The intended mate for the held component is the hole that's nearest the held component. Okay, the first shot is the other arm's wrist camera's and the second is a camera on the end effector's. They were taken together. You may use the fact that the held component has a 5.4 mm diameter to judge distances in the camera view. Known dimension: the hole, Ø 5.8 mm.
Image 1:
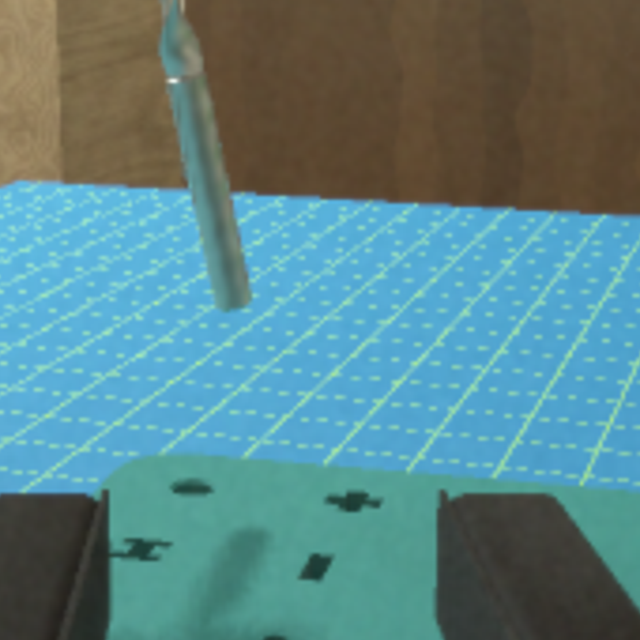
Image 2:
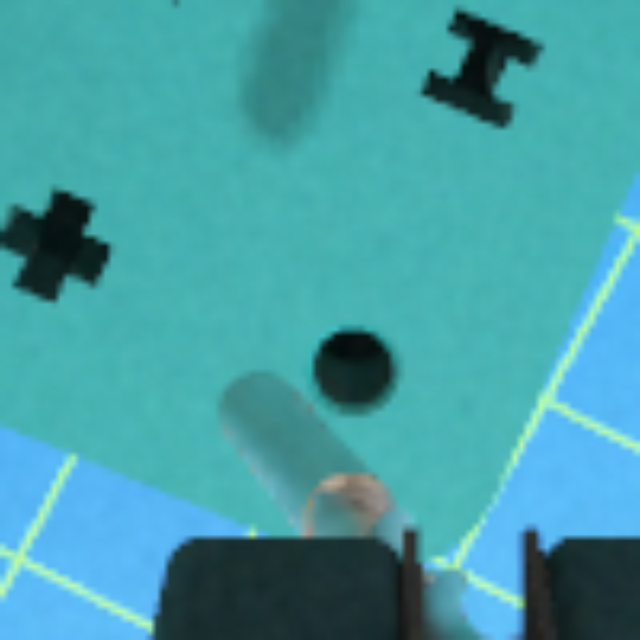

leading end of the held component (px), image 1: (234, 306)
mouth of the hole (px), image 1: (193, 487)
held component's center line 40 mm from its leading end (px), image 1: (173, 17)
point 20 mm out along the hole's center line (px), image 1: (191, 352)
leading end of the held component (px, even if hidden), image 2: (258, 410)
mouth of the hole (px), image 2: (352, 369)
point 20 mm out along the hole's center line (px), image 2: (350, 426)
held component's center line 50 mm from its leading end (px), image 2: (418, 599)
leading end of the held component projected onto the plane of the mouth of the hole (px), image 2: (271, 335)
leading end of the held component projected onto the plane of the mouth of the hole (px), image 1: (236, 491)

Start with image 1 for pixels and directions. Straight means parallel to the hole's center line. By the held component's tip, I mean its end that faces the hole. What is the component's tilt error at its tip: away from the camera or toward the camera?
The tip is off by 2° away from the camera.

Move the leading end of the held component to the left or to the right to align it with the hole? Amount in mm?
left, 6 mm

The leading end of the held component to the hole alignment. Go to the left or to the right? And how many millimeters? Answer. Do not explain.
left, 6 mm

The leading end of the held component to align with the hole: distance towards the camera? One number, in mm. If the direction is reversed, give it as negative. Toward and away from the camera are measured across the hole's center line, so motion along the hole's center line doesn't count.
-2

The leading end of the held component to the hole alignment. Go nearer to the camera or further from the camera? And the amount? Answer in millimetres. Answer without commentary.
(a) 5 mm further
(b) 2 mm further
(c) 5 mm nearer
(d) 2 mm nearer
b

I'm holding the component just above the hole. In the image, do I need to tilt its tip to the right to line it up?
No

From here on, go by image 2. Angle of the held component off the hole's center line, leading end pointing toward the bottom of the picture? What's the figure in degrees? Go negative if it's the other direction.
0
